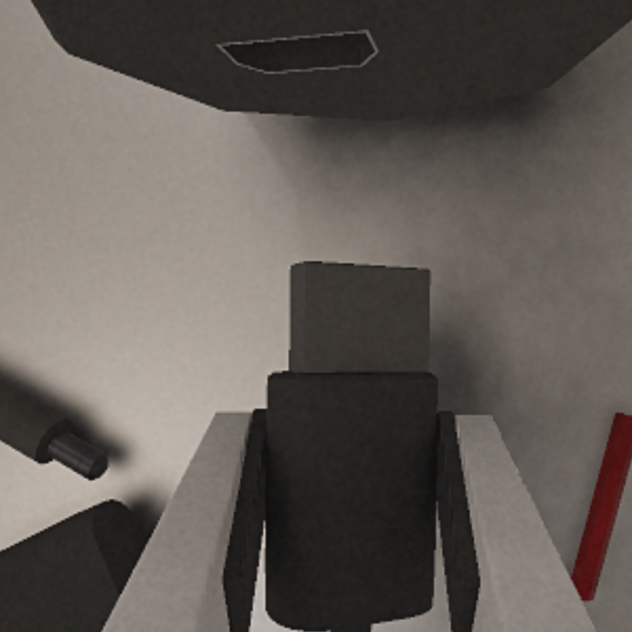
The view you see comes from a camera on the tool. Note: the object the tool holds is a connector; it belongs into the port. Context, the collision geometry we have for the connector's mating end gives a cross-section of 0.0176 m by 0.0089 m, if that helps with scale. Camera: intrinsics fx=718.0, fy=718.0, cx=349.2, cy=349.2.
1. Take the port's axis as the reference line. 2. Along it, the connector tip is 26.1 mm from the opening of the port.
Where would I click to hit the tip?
(355, 267)
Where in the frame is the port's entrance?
(303, 54)
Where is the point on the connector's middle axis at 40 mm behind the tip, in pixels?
(351, 571)
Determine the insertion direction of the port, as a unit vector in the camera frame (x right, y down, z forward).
[0.01, -1.00, -0.01]
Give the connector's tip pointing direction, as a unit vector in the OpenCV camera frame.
[0.01, -1.00, -0.01]
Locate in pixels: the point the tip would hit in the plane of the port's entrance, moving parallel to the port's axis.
(357, 68)
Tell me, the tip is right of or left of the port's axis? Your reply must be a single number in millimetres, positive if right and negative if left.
+7
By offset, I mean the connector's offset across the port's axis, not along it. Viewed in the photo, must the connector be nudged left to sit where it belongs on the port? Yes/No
Yes
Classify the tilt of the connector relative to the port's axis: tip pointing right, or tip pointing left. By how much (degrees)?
0°
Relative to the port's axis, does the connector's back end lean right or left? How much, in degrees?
0°
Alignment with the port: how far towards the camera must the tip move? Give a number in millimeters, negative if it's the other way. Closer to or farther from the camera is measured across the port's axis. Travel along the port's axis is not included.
+4
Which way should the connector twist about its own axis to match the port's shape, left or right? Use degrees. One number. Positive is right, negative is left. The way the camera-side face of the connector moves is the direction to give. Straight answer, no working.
-39
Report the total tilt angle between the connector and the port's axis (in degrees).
0°
